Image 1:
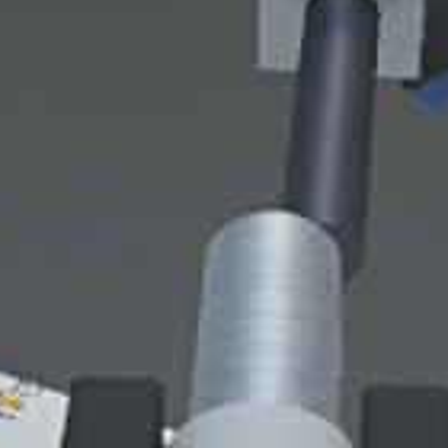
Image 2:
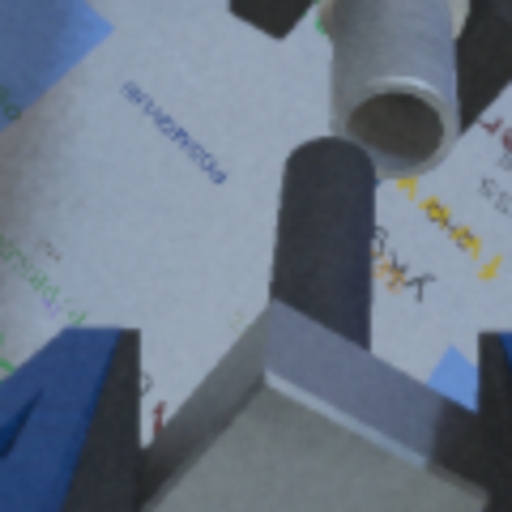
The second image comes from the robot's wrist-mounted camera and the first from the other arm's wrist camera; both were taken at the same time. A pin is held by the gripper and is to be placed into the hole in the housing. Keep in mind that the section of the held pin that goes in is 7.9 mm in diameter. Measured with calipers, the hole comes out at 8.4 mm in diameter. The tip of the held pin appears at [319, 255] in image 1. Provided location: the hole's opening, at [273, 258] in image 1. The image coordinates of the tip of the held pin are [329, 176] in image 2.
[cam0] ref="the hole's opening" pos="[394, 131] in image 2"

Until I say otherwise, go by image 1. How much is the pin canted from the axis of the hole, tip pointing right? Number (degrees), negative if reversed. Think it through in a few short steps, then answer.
Tip at [319, 255]
30 mm back along its center line: [341, 22]
If it were straight, that would be at [325, 32]
The difference has a component of 16.1 px right
At about 9.66 px/mm, that's 16.1 / 9.66 = 1.7 mm
Its rear end leans asin(1.7 / 30) = 3° that way, so its tip points left
Answer: -3

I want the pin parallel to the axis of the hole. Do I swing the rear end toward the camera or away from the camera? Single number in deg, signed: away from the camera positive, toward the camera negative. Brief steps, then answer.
Tip at [319, 255]
30 mm back along its center line: [341, 22]
If it were straight, that would be at [325, 32]
The difference has a component of 10.6 px toward the camera
At about 7.75 px/mm, that's 10.6 / 7.75 = 1.4 mm
Its rear end leans asin(1.4 / 30) = 3° that way, so its tip points away from the camera
Answer: 3

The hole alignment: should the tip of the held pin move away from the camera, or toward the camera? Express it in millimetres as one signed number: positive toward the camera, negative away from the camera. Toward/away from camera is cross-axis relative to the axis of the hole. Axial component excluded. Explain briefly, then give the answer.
Image 1: tip at [319, 255], hole at [273, 258]
Image 2: tip at [329, 176], hole at [394, 131]
Let g be the gap along the axis, d the offset away from image 1's camera, and s the offset to the right in image 1
s ≈ 3.8 mm
In image 1 it looks 0.5 mm out along the axis: 0.72 g - 0.69 d + 0.01 s = 0.5
In image 2 it looks 3.6 mm out along the axis: 0.6 g + 0.65 d - 0.47 s = 3.6
Solving: g = 4.6 mm, d = 4.1 mm
Answer: 4.1
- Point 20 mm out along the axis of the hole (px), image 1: [283, 94]
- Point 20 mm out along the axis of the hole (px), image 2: [397, 289]
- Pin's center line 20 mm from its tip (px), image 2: [318, 328]
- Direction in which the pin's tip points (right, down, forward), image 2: [0.05, -0.51, 0.86]
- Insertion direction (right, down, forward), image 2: [0.03, -0.57, 0.82]
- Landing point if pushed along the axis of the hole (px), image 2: [330, 143]
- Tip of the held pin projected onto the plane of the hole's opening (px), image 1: [318, 296]
